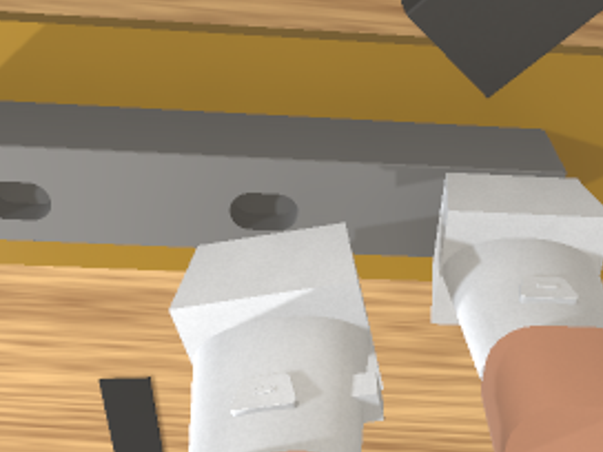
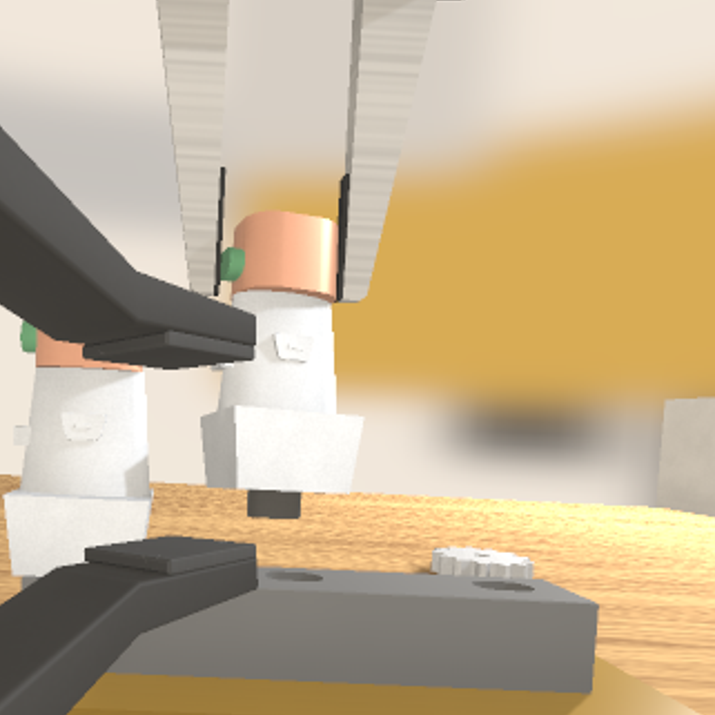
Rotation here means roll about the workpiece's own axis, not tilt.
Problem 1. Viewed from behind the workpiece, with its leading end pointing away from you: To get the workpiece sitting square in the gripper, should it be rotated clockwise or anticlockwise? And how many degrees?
15° clockwise
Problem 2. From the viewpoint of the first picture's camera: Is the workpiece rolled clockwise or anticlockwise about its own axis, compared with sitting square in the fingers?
Anticlockwise
